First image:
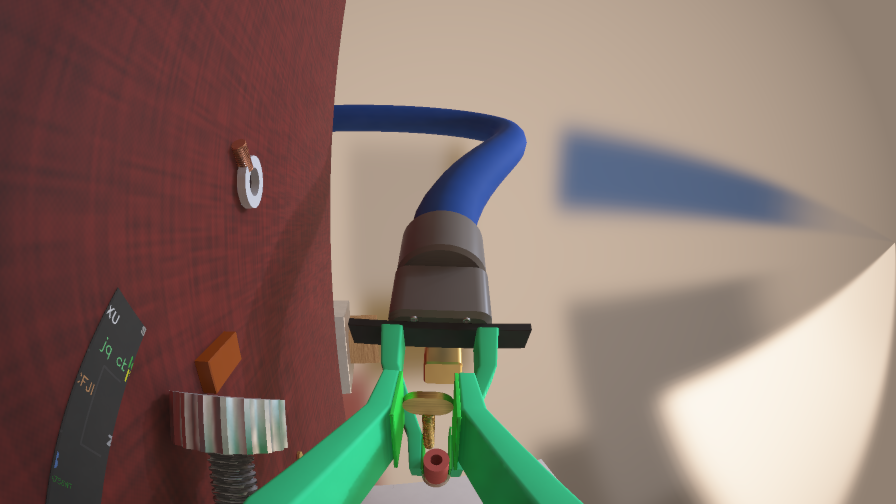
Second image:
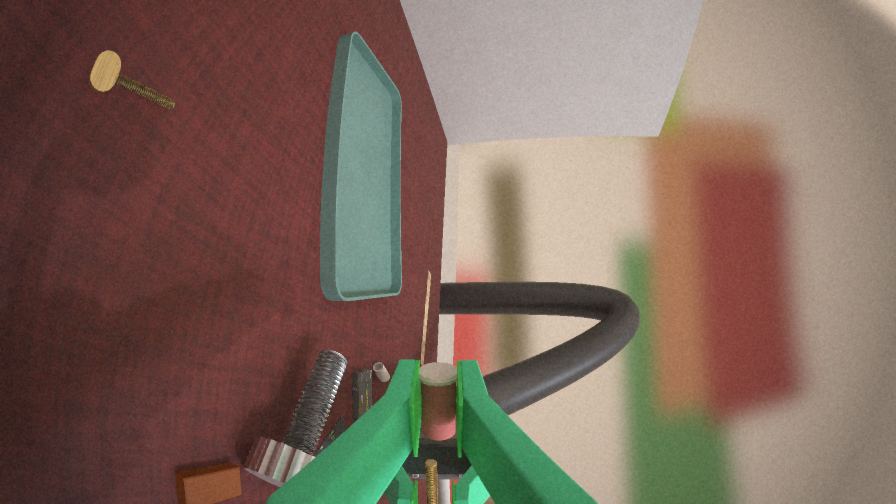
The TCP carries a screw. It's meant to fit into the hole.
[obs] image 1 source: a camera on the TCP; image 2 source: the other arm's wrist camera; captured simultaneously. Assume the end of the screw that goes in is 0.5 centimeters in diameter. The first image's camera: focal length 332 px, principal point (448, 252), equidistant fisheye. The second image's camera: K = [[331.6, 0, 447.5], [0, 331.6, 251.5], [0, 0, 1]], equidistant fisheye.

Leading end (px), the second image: (430, 462)

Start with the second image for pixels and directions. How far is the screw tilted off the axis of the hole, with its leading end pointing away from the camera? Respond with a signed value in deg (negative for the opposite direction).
0

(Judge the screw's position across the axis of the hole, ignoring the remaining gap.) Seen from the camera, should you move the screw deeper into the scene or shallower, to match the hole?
Deeper
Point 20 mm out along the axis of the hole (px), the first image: (436, 445)
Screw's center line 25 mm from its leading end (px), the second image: (432, 500)
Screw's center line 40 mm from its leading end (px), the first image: (428, 402)
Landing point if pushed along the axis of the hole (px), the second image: (429, 432)

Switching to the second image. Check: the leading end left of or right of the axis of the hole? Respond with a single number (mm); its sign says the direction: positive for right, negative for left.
-4

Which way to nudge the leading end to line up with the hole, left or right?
Right
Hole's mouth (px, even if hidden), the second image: (439, 430)
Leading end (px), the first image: (429, 444)
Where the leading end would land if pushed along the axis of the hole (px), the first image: (429, 456)
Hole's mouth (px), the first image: (436, 459)
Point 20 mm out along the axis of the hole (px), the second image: (439, 466)
